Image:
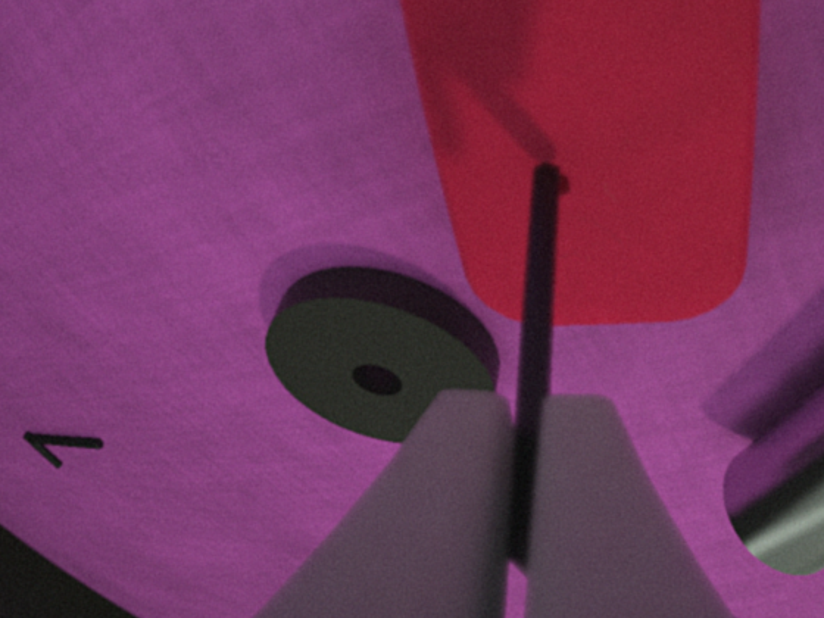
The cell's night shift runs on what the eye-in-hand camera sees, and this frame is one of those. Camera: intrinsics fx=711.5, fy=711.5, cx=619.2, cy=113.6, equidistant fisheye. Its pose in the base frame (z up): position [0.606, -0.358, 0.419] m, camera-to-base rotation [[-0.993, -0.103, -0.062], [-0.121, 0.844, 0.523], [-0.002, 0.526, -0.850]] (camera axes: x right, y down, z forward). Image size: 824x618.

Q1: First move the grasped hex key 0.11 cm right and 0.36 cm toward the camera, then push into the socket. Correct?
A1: Not yet. That move goes the wrong way. Swing the grasped hex key's tail end 3° left and 14° toward the camera, pivoting on its tip. Roll it 3° counterclockwise, as seen from its tail end. Shift the grasped hex key 0.11 cm right and 0.36 cm away from the camera. Then slide it straight in.
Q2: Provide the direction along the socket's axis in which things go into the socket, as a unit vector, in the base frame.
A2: [0.00, 0.00, -1.00]
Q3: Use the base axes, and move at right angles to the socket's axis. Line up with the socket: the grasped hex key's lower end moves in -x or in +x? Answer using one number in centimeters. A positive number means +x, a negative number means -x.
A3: -0.09
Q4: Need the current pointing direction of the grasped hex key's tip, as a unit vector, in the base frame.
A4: [0.04, -0.24, -0.97]
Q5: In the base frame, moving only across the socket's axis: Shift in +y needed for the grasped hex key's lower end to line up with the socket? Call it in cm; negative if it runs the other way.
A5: 0.37
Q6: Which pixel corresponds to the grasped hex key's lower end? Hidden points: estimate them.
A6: [547, 170]
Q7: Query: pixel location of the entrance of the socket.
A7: [554, 185]
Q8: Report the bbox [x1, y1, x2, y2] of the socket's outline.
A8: [538, 171, 569, 198]
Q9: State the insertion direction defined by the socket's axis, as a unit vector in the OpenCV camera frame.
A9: [0.00, -0.53, 0.85]
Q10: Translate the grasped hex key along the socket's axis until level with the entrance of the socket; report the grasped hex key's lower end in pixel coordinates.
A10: [548, 160]
